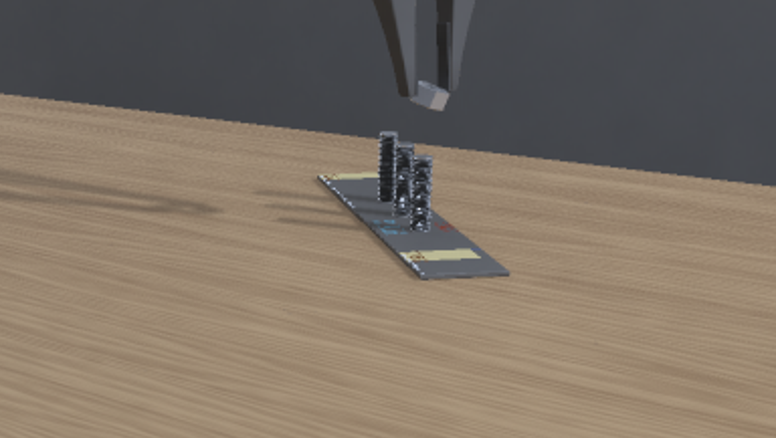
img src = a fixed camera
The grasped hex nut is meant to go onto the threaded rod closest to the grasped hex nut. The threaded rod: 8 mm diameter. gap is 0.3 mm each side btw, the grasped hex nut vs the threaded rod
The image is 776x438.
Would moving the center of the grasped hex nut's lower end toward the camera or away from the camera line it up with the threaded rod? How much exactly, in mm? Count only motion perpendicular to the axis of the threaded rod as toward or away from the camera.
Can't tell exactly from this view: probably between 9.0 mm toward and 8.0 mm away. A closer look or another angle would help.
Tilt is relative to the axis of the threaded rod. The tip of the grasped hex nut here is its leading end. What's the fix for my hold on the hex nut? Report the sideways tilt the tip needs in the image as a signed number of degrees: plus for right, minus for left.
21°
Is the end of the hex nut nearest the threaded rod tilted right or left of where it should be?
left
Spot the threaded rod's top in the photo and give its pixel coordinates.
[422, 156]
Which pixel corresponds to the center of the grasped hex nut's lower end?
[424, 103]
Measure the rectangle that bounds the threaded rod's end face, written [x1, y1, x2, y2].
[412, 154, 433, 158]
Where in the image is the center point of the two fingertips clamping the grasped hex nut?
[428, 93]
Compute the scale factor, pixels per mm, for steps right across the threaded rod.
2.7
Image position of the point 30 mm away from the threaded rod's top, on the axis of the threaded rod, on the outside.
[425, 77]
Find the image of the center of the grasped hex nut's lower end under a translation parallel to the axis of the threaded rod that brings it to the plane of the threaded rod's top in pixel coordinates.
[422, 156]
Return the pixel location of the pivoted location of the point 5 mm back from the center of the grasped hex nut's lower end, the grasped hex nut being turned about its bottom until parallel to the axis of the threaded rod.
[424, 90]
